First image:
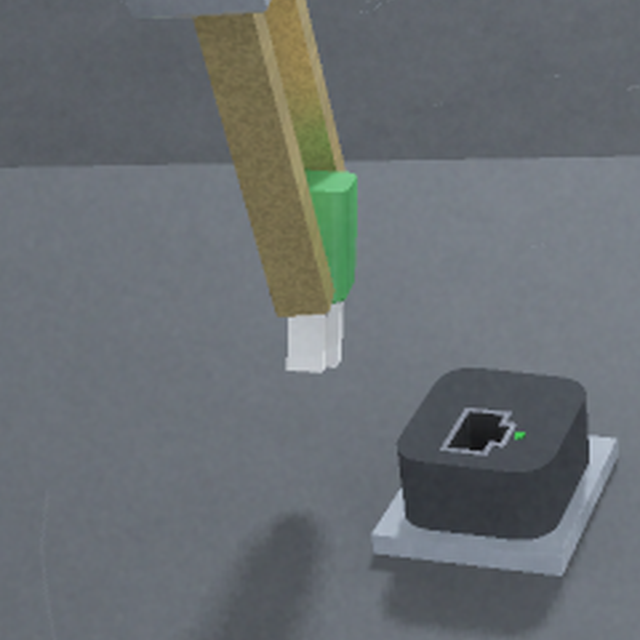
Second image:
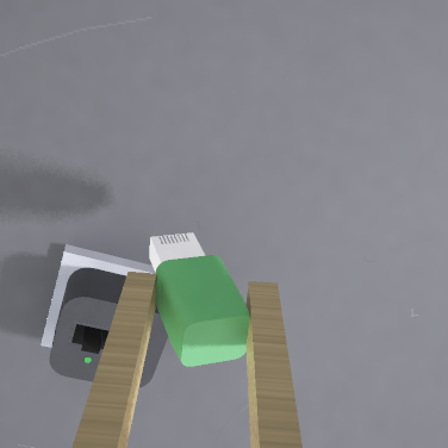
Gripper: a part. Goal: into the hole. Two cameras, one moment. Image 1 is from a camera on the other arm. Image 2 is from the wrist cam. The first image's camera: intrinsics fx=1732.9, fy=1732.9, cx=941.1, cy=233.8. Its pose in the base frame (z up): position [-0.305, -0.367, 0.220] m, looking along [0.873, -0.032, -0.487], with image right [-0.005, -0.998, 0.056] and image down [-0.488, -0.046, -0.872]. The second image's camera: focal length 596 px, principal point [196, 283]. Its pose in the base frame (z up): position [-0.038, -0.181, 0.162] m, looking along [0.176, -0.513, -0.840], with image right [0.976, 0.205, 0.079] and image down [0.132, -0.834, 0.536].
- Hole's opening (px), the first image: [476, 431]
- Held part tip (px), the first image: [310, 362]
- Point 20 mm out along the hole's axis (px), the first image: [468, 343]
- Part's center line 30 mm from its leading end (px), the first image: [315, 216]
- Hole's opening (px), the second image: [94, 337]
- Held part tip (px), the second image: [170, 244]
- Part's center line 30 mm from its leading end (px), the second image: [206, 319]
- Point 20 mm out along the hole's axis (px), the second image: [89, 383]
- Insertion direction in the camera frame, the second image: [-0.08, -0.54, 0.84]
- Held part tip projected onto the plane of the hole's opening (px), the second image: [170, 238]
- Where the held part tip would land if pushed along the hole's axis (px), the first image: [312, 376]
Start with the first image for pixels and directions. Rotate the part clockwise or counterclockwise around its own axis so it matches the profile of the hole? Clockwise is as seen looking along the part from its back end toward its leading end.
Clockwise
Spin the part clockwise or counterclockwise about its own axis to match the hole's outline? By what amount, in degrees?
Clockwise, 15°
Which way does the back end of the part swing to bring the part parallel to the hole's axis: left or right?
Left
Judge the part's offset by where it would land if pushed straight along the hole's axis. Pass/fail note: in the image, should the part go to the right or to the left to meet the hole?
To the right
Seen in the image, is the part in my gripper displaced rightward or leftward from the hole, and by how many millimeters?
Leftward, 29 mm
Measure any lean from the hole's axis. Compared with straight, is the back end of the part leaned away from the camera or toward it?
Away from the camera
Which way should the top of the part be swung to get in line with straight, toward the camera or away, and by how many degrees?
Toward the camera, 12°
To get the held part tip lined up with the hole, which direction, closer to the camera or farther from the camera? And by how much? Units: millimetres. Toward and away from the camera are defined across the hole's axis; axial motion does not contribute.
Closer, 27 mm
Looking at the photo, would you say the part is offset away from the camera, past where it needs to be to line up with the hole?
Yes
